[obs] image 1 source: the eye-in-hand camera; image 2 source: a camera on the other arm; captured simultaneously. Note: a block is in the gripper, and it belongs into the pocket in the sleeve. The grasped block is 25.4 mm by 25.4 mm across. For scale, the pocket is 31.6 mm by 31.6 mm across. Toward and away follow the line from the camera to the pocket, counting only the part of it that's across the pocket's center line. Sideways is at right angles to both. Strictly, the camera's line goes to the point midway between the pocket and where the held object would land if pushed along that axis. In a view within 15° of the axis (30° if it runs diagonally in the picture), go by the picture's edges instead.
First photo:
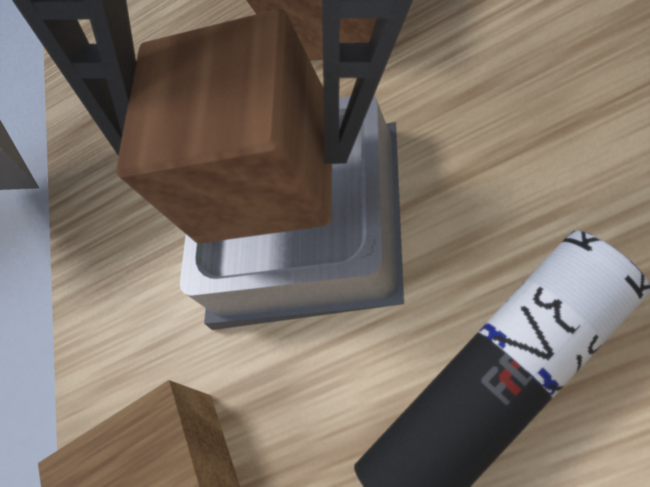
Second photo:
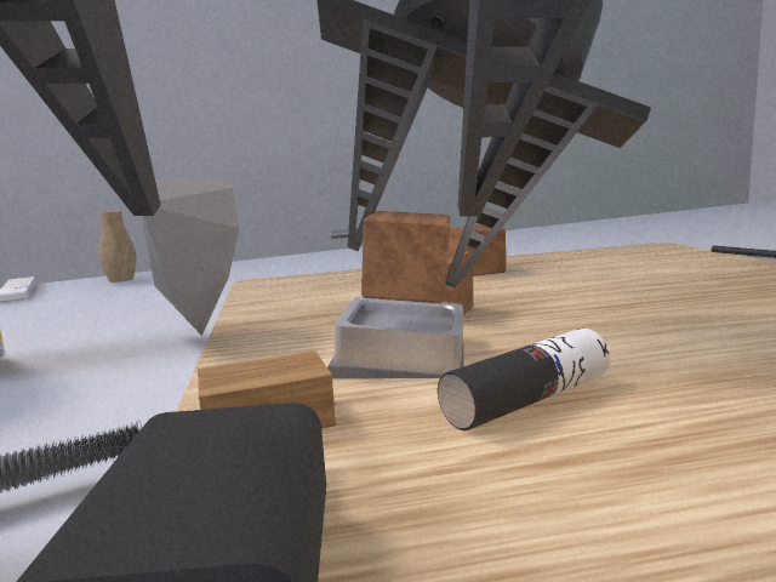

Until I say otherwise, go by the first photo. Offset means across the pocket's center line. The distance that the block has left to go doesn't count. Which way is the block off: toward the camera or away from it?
Toward the camera, 0.7 mm.
